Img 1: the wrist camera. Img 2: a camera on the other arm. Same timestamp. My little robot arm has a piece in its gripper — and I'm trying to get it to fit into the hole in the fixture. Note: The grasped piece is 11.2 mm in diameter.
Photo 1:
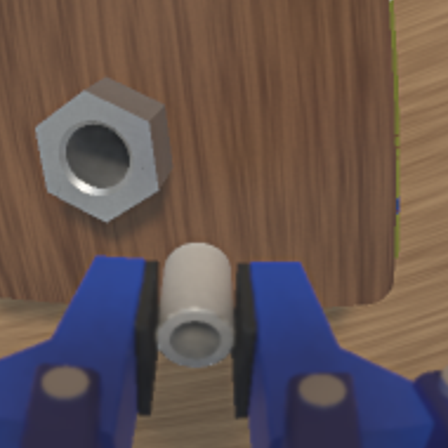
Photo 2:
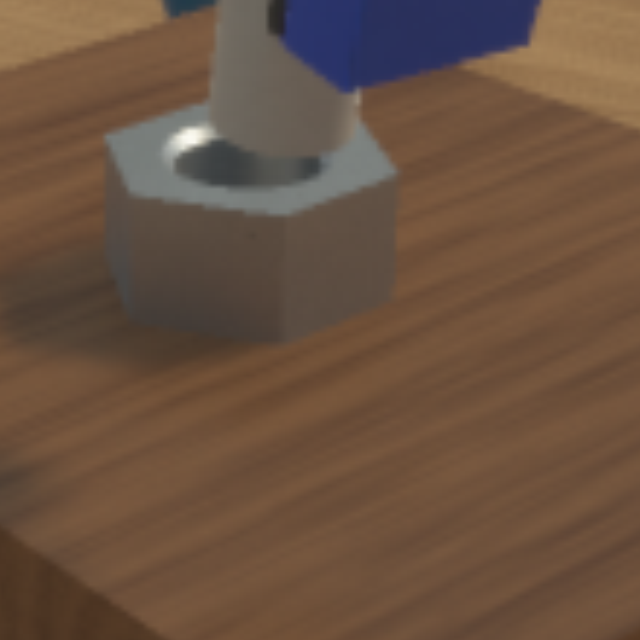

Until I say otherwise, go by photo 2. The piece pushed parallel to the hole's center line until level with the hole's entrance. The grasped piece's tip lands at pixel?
[278, 285]
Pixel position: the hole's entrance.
[247, 154]
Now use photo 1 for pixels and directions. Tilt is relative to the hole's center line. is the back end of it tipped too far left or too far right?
right
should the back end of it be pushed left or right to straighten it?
left
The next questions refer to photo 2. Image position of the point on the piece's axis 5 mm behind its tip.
[288, 61]
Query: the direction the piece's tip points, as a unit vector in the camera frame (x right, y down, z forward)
[-0.04, 0.85, 0.53]
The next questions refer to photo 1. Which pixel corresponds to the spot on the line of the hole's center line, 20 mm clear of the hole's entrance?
[52, 200]
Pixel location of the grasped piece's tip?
[197, 271]
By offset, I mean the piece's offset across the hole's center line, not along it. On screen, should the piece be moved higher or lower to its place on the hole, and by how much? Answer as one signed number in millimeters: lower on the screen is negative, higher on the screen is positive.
+14 mm
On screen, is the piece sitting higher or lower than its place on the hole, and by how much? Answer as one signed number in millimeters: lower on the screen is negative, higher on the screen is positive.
-14 mm
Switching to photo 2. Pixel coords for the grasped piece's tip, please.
[281, 119]
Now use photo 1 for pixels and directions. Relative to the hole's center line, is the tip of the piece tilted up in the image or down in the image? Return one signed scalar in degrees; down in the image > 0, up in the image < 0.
-1
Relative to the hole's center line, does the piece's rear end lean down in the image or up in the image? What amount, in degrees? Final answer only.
down, 1°
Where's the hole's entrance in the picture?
[95, 158]
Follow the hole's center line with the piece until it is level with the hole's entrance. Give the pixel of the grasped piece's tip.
[211, 233]
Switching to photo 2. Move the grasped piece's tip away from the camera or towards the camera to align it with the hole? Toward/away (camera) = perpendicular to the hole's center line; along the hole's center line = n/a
away
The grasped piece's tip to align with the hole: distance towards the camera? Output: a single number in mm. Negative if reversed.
-26
